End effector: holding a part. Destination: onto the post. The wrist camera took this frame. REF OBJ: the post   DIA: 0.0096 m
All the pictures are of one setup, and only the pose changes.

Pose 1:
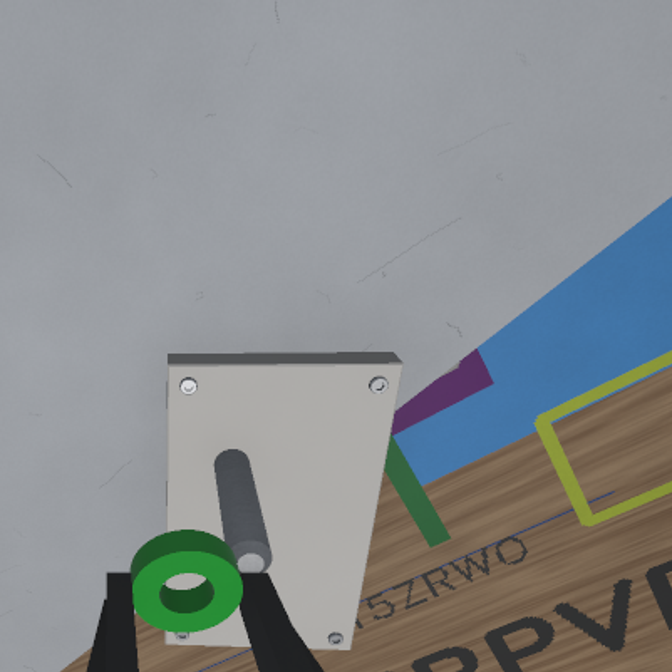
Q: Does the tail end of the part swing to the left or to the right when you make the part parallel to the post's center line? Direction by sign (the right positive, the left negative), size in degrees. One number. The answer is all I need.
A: -4
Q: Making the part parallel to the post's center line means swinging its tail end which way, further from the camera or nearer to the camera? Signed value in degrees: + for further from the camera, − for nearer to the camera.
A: -5
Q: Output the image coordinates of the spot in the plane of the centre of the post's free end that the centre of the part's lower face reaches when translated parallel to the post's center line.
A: (182, 563)

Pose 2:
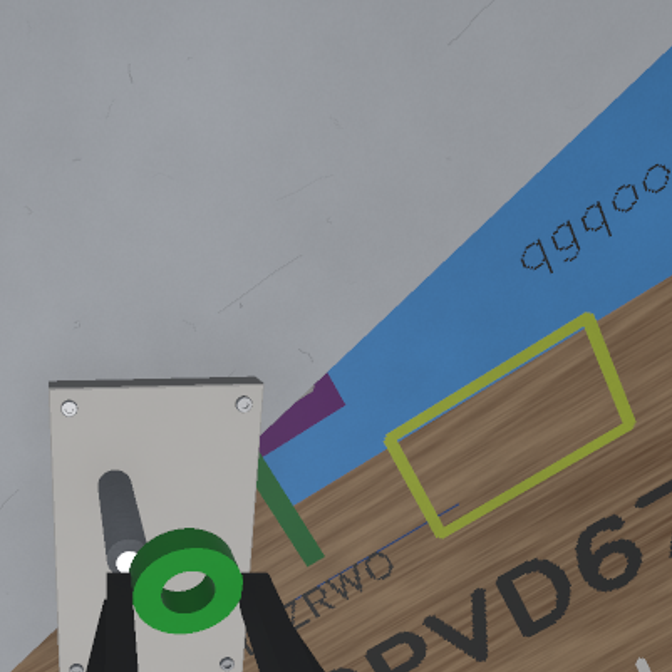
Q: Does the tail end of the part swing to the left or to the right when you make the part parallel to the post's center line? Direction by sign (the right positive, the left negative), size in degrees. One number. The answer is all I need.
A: 0
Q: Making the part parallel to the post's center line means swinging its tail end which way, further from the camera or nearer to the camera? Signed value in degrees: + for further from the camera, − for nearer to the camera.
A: -10
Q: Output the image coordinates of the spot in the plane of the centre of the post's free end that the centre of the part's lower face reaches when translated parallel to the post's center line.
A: (178, 560)

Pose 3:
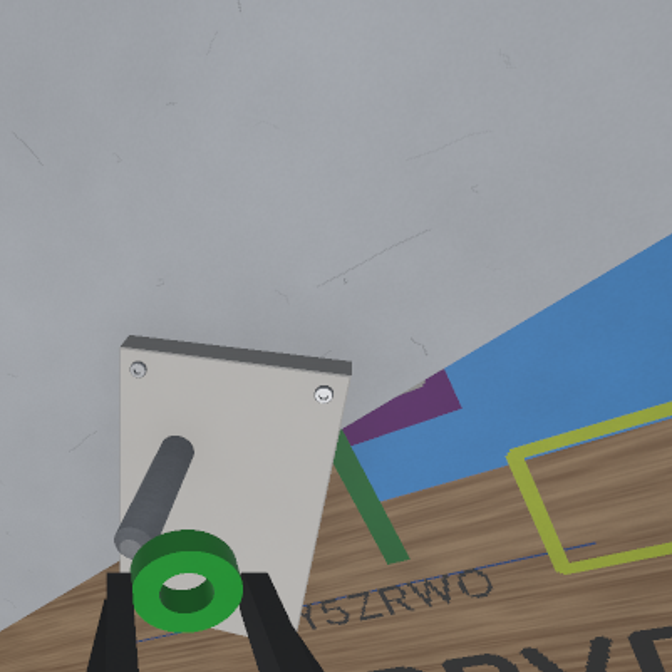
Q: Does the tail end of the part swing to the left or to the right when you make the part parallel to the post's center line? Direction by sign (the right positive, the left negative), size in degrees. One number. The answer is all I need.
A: -18
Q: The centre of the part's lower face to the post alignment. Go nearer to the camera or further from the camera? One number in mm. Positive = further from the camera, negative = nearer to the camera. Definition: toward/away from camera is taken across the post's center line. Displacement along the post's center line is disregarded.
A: 5.6
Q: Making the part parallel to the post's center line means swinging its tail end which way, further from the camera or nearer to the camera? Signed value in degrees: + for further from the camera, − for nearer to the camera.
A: 5
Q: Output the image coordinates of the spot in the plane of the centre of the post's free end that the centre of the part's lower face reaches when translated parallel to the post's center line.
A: (189, 553)

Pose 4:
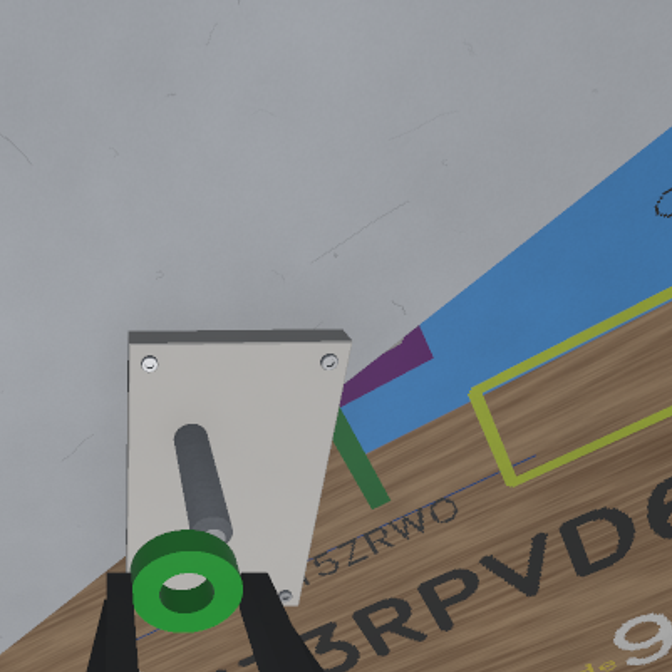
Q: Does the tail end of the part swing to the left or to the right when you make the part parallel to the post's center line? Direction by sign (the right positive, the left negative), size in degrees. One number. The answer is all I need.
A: 0
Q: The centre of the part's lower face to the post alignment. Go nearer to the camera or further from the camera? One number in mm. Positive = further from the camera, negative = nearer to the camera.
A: 2.1
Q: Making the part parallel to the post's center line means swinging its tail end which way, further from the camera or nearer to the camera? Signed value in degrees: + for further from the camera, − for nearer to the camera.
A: 0
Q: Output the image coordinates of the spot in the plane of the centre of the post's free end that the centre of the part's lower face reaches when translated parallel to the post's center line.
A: (178, 537)

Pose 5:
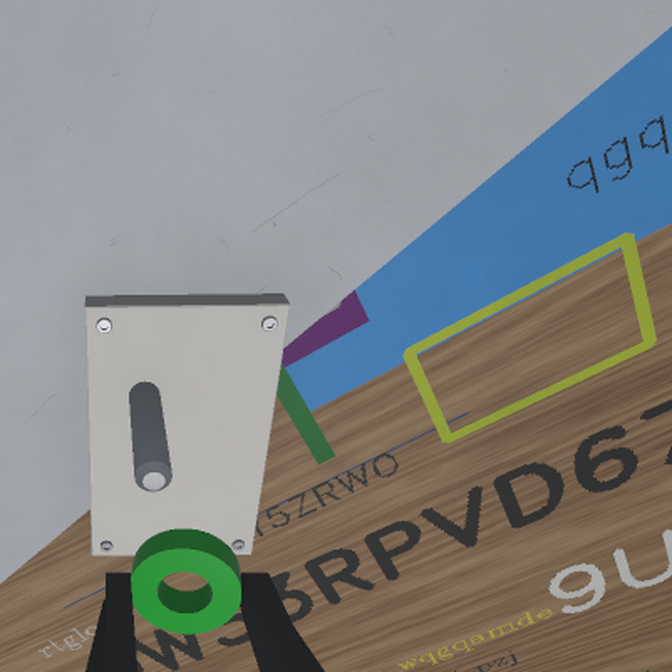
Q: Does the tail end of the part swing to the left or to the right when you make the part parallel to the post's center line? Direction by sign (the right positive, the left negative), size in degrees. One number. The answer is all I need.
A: 7
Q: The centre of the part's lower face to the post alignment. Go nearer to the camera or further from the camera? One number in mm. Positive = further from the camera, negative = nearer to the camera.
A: -1.1
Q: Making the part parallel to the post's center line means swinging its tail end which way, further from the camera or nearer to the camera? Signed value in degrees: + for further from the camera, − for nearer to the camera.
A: 5
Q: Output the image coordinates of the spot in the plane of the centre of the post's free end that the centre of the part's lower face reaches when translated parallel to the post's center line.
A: (172, 482)

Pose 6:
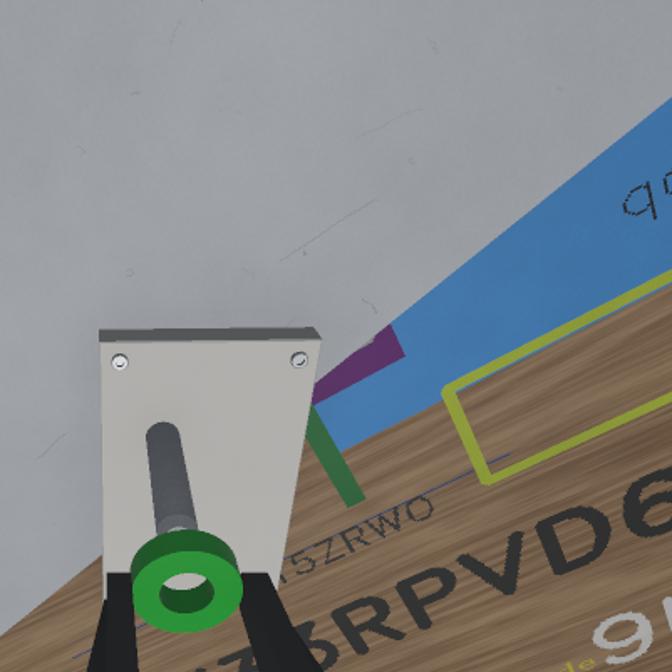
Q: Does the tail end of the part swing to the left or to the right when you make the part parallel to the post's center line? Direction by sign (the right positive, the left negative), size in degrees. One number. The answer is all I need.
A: 0
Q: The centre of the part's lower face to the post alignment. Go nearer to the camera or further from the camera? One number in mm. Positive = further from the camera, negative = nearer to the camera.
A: 0.0
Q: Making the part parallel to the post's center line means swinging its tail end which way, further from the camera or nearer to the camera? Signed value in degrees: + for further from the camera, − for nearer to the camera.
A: 0
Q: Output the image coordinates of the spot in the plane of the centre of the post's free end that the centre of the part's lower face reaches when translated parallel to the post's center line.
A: (178, 536)

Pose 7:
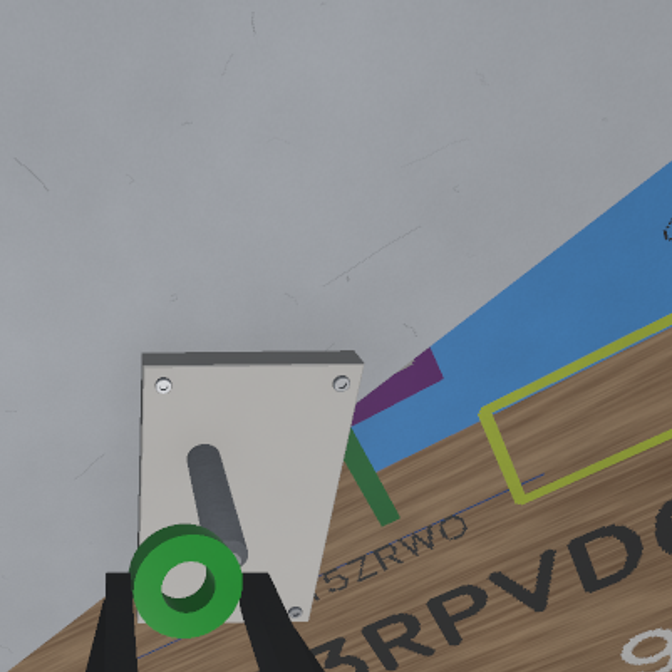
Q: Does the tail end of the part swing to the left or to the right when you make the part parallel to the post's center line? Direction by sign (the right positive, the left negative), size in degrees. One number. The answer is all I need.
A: -11
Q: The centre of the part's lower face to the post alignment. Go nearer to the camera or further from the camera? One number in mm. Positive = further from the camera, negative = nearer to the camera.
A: 7.5
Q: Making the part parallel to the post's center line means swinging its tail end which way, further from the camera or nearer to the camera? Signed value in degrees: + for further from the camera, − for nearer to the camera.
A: 17
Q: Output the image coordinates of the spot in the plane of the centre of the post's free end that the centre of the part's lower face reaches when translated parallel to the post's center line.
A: (176, 545)

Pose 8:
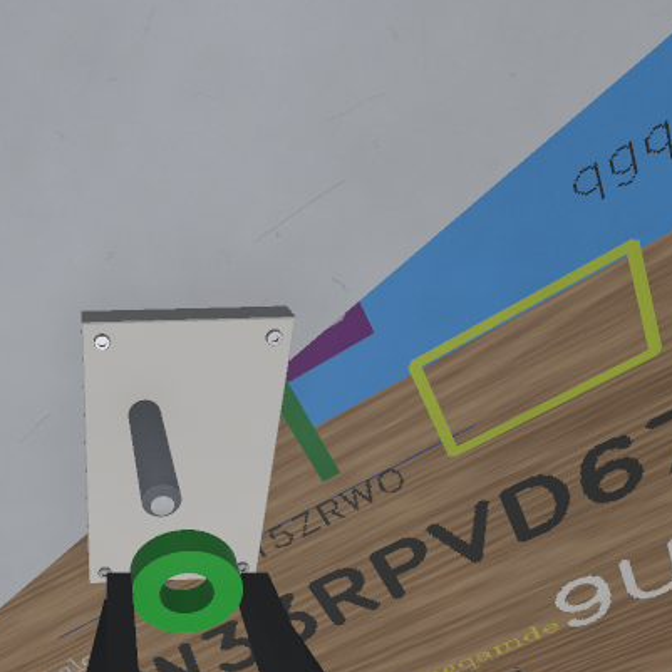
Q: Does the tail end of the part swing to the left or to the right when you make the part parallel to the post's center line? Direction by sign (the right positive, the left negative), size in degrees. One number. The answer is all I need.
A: 2
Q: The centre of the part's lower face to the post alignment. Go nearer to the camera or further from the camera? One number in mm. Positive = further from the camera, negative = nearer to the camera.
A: -2.3
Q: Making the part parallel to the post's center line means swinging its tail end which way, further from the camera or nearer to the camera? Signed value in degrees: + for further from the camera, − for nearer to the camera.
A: 1
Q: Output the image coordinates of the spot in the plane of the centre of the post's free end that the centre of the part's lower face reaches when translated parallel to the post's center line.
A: (170, 512)
